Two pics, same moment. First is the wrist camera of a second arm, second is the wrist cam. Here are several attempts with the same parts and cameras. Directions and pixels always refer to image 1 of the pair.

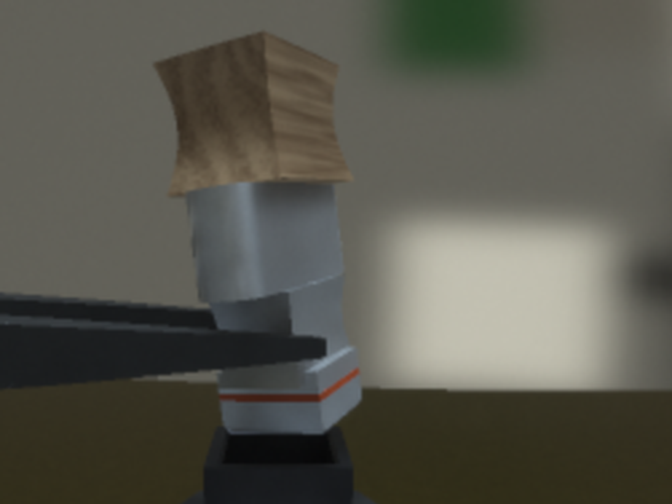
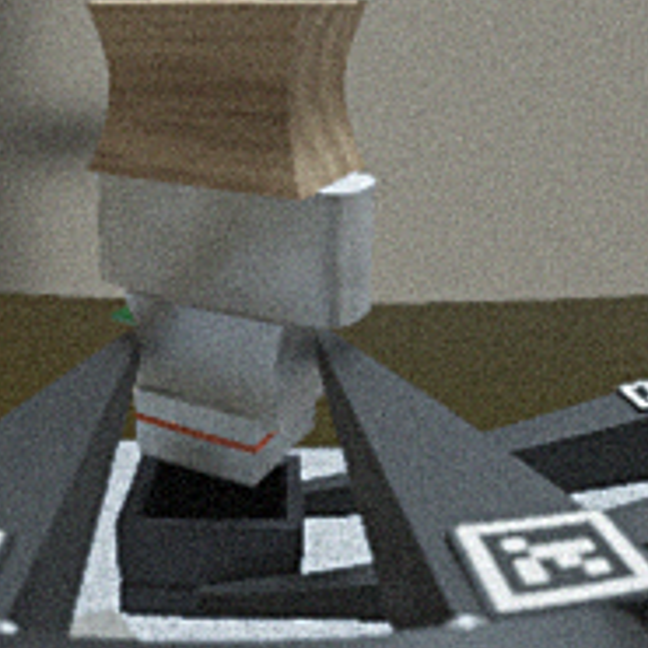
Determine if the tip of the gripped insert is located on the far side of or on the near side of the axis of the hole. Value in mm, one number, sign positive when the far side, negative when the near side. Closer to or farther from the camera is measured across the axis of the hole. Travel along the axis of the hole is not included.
-2.4
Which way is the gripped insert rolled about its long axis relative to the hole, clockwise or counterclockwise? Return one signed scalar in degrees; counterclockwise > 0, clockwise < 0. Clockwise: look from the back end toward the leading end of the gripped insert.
-27
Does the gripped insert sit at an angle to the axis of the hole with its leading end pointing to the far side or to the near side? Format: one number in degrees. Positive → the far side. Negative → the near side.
1
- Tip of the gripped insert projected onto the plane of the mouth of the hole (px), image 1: [295, 448]

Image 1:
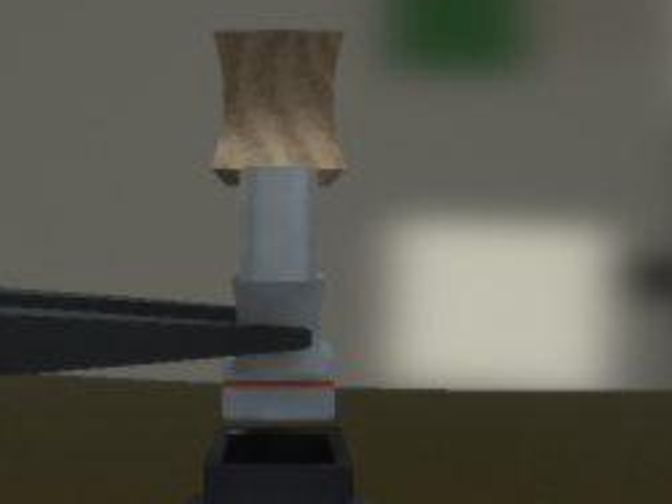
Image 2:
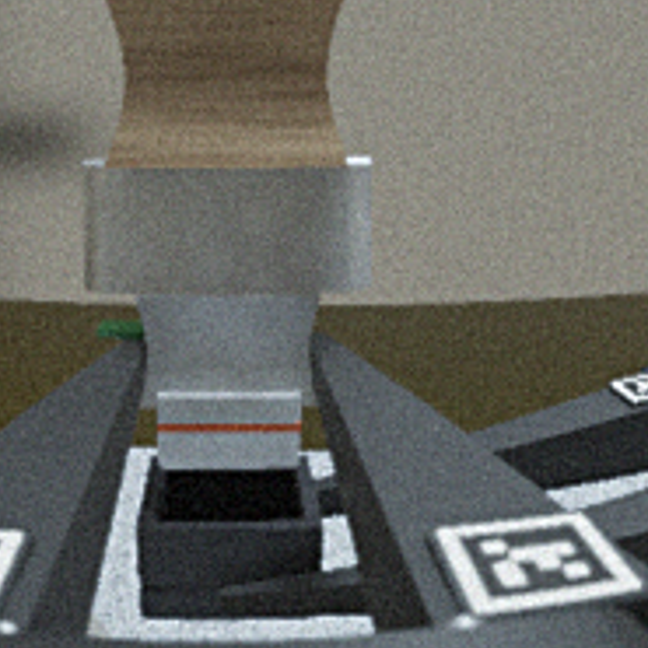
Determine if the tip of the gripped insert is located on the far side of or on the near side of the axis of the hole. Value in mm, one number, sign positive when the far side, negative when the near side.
0.0
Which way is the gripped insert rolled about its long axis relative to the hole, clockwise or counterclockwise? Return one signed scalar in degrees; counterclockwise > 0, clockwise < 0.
0
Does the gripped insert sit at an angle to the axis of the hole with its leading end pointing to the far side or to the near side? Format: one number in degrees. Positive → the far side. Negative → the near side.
0
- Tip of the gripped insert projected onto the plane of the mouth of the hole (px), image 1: [278, 445]

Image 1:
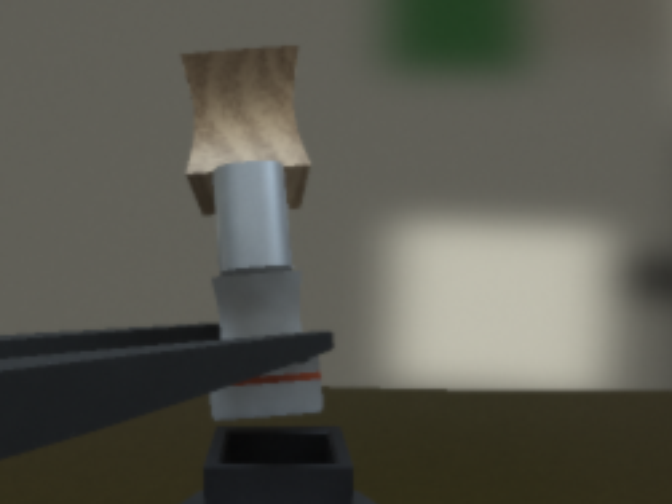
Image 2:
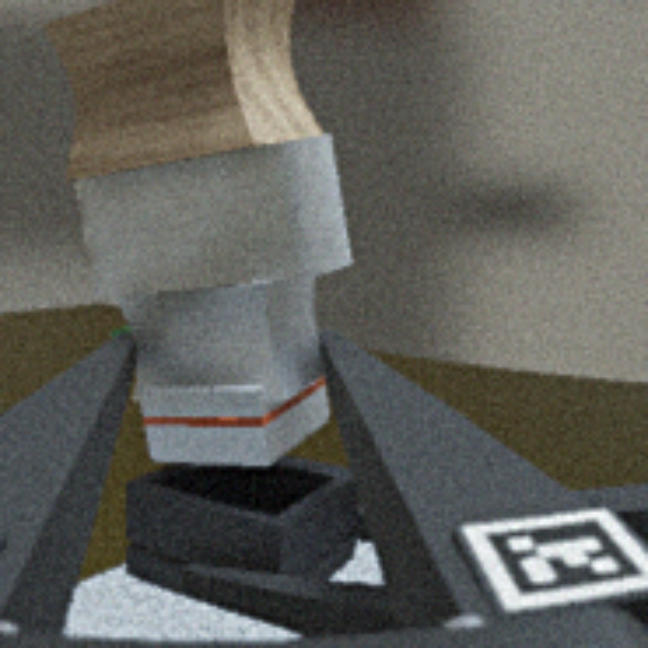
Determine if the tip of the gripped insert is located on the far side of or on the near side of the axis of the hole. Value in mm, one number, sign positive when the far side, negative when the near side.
-0.1
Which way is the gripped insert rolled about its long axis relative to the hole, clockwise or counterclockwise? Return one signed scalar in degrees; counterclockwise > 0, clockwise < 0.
2
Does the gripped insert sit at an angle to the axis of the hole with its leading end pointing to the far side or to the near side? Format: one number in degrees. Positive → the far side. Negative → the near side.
-11
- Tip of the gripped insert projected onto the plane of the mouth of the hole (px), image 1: [267, 445]

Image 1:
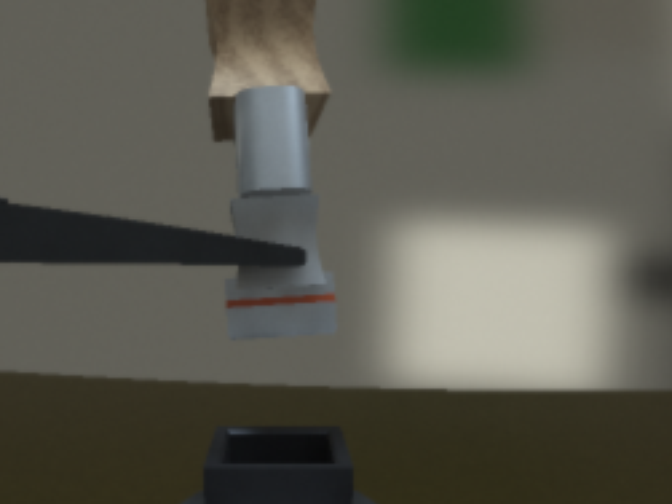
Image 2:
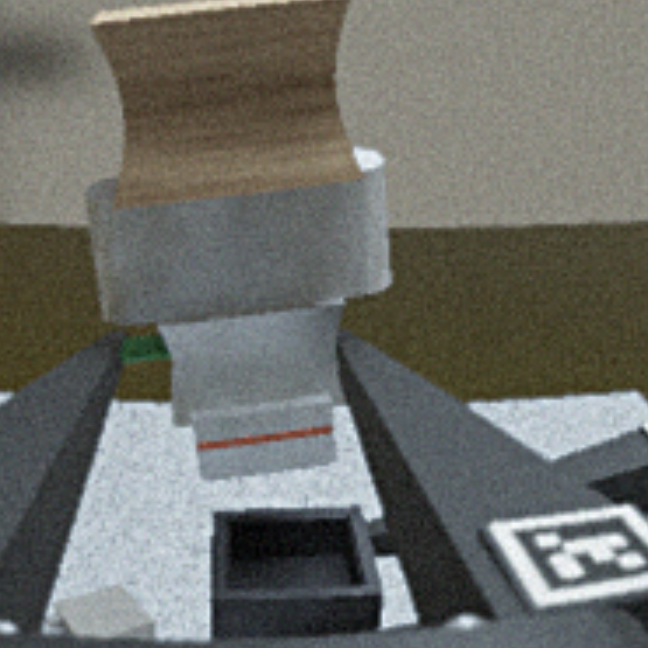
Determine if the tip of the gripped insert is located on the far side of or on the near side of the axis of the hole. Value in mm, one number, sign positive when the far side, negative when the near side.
7.1
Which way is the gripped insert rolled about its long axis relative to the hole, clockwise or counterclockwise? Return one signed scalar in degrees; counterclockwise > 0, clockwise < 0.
4
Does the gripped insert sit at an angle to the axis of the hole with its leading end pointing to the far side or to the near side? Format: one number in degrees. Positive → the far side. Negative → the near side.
-5
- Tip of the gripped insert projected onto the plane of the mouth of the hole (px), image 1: [279, 437]

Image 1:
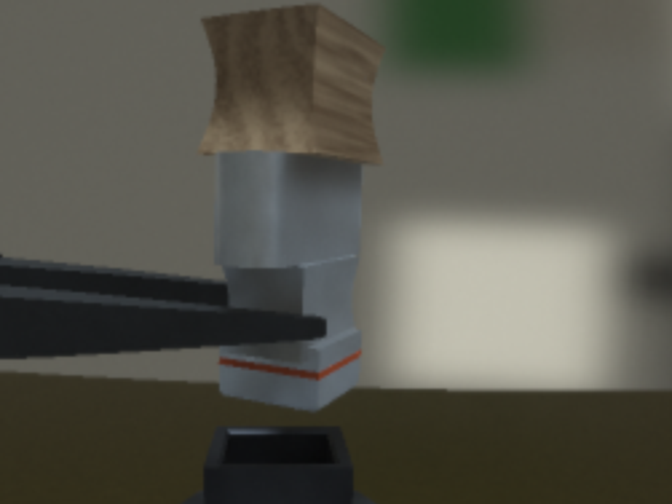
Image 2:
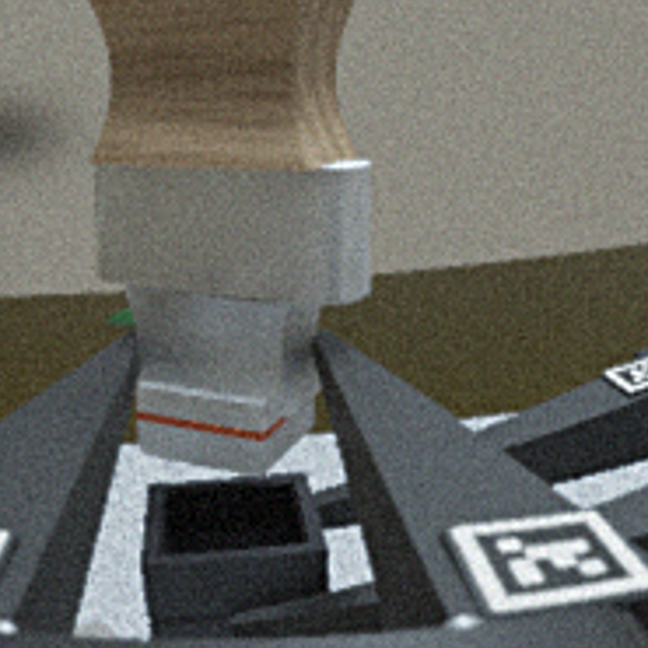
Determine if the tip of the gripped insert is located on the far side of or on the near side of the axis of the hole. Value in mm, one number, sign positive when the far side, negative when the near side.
-0.9
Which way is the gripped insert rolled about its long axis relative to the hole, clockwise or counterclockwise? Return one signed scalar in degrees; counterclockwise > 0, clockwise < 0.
-28
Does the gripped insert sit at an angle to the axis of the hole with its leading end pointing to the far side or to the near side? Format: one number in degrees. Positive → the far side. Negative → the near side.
4
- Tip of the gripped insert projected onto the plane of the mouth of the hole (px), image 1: [291, 446]

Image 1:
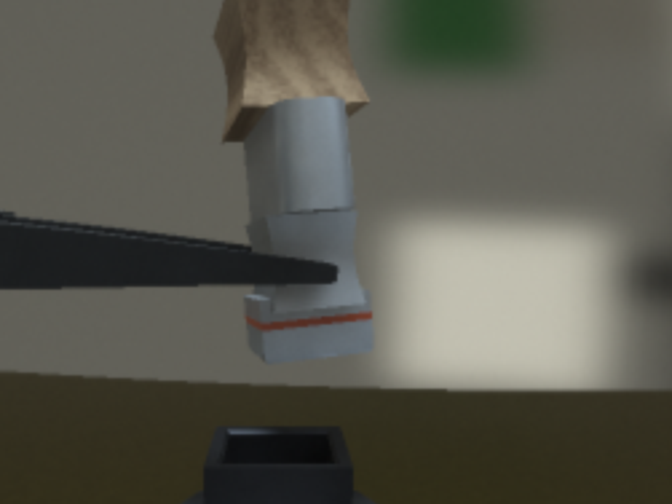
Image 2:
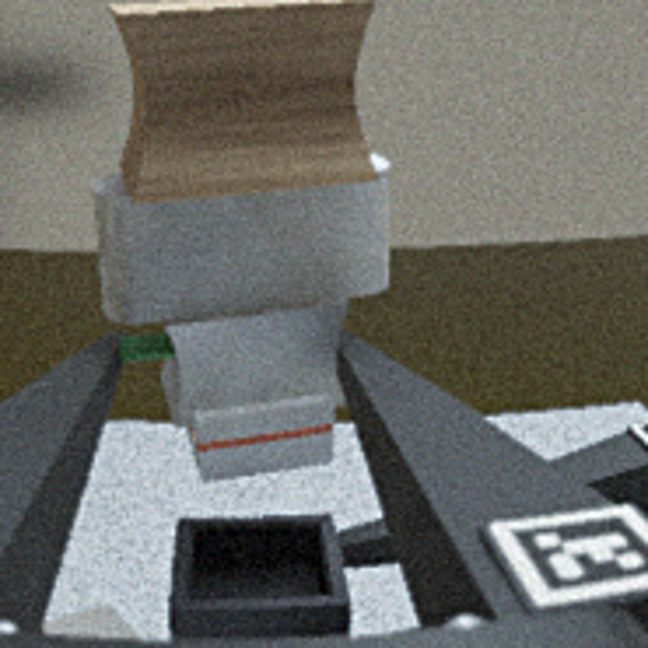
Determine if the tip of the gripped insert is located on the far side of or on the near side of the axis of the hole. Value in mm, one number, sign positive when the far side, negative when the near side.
0.3
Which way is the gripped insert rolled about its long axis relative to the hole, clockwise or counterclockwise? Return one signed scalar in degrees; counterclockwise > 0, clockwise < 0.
11
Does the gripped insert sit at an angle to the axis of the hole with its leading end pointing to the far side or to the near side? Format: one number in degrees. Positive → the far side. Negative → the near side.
-1
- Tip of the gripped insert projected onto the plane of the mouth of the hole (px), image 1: [307, 445]
